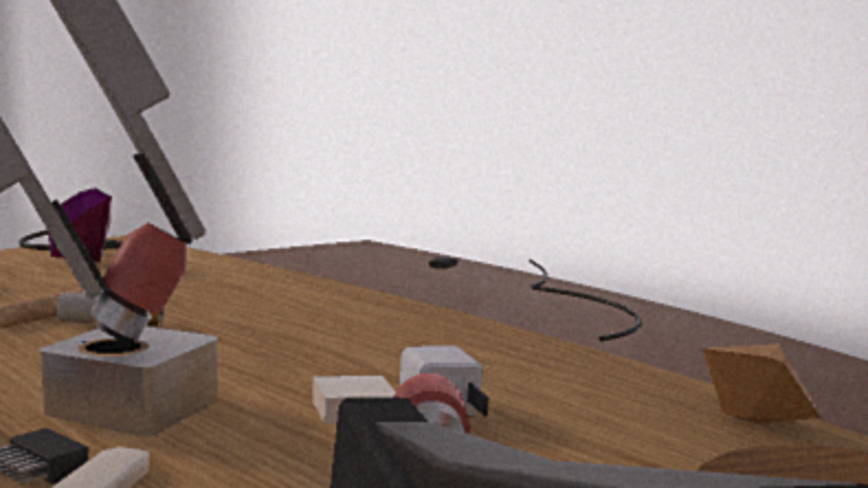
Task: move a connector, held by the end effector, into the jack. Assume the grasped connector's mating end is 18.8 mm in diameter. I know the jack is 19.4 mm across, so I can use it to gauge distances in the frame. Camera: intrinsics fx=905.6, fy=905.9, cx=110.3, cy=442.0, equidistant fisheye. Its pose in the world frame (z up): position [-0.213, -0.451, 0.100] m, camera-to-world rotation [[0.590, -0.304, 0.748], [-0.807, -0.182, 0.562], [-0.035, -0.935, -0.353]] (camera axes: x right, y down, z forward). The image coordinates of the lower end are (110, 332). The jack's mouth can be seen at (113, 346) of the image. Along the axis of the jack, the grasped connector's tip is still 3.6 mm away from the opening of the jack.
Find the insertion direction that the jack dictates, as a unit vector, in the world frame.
[0.00, 0.00, -1.00]
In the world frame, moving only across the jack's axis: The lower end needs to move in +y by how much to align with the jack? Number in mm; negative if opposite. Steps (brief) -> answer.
Move right ≈ 0.8 mm, along [0.60, -0.80, 0.00]
Move away from the camera ≈ -6.0 mm, along [0.80, 0.60, 0.00]
y: 0.8 × -0.8 + -6.0 × 0.6 = -4.2 mm
So: -4.2
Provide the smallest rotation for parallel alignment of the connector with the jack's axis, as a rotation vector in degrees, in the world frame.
[-24, -20, 0]
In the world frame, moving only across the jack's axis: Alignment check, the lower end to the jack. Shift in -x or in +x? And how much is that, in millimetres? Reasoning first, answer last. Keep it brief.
Move right ≈ 0.8 mm, along [0.60, -0.80, 0.00]
Move away from the camera ≈ -6.0 mm, along [0.80, 0.60, 0.00]
x: 0.8 × 0.6 + -6.0 × 0.8 = -4.3 mm
So: 4.3 mm -x
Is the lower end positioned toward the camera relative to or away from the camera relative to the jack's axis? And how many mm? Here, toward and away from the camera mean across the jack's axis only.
Hard to tell from this view: probably between 1.0 mm away and 14.0 mm away. I'd look again from closer, or from another side.
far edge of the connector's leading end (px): (110, 328)
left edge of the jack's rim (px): (84, 347)
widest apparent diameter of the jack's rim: 57 px
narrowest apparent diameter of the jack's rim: 14 px
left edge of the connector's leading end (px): (93, 323)
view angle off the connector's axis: 80°
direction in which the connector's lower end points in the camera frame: [-0.49, 0.83, 0.27]
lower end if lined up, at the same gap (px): (113, 336)
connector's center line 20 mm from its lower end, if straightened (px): (108, 274)
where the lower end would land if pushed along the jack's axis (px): (110, 342)
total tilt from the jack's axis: 32°
